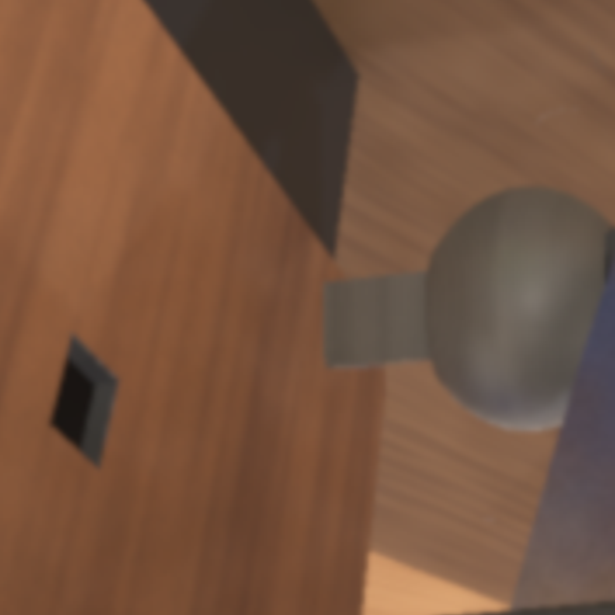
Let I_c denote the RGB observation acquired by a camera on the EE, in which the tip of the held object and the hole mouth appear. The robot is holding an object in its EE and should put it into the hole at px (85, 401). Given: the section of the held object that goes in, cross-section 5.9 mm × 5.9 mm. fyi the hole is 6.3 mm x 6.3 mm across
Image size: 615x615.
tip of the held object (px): (338, 326)
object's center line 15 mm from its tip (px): (543, 304)
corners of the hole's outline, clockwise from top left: (72, 335), (118, 381), (99, 467), (50, 423)
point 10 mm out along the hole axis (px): (230, 375)
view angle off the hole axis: 61°
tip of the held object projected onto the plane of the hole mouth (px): (160, 358)
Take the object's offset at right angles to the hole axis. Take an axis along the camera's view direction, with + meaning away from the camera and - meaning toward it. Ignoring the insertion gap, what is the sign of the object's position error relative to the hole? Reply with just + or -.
+
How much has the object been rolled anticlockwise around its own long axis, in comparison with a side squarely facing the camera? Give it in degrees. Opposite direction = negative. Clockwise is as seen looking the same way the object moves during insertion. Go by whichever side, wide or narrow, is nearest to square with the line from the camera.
-4
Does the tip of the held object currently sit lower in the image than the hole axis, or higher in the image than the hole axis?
higher
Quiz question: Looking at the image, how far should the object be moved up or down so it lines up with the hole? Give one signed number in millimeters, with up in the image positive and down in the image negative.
-2 mm
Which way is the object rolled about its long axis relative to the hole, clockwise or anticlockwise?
anticlockwise
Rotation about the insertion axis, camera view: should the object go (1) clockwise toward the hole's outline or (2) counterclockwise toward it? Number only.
1
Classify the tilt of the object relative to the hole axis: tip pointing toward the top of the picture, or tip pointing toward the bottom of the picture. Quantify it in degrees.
up, 4°
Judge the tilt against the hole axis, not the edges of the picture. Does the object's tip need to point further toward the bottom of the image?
Yes
